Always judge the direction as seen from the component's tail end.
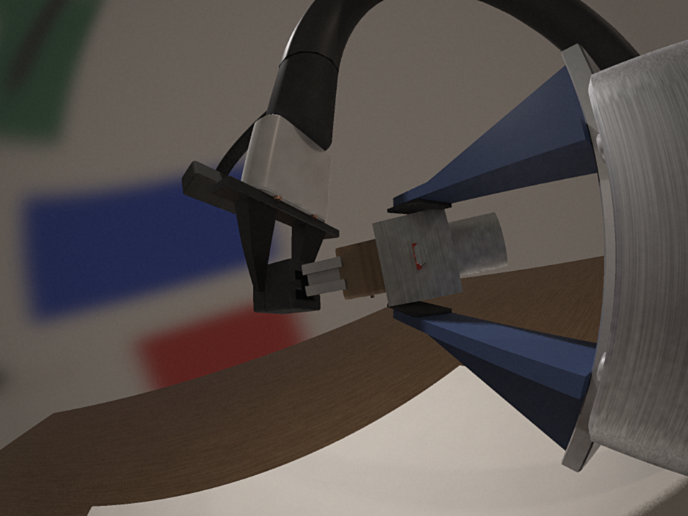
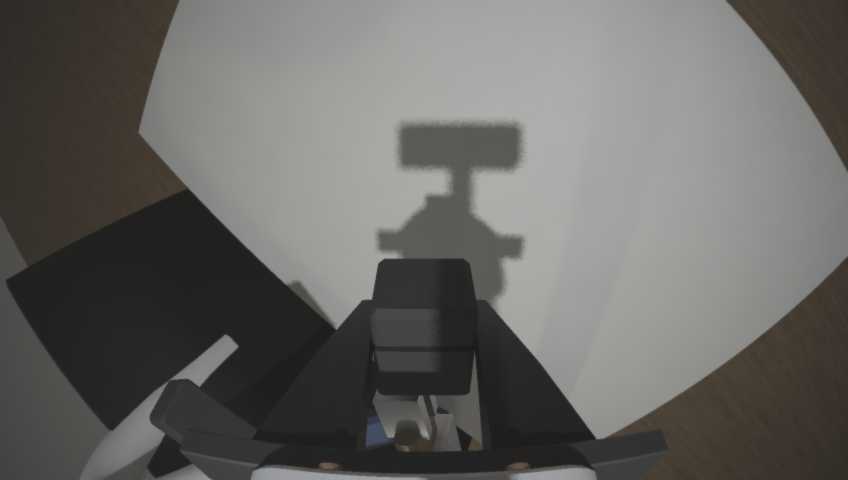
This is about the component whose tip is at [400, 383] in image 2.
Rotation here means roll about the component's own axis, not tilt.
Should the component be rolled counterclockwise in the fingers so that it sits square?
yes
